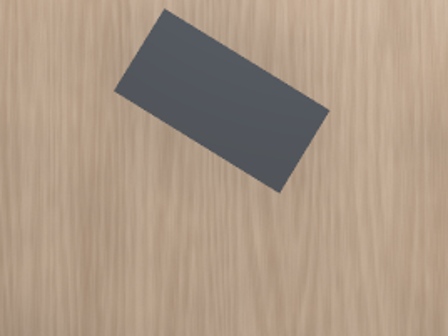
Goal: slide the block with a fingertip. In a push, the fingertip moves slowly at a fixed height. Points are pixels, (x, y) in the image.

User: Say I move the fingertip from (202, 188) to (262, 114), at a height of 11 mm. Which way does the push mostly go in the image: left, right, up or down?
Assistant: up

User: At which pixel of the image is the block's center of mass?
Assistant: (218, 98)

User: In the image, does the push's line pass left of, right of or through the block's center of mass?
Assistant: Right of it

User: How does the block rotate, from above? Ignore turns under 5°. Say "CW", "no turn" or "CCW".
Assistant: CCW
